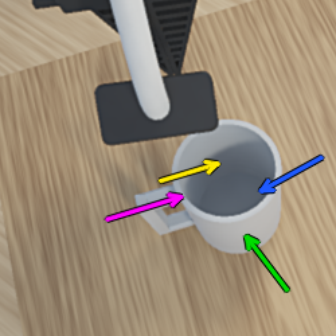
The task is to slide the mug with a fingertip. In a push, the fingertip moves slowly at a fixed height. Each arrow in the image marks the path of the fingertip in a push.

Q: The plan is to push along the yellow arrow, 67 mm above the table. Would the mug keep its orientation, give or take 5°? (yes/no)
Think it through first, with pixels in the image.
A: The push goes from [160, 180] to [217, 163].
In the image, it goes mostly right.
The center of mass is at [225, 197]. Projected to the push's height, it's at [222, 187].
The push's line passes above the center of mass.
Pushing right, above the center of mass, turns it clockwise.
Answer: no
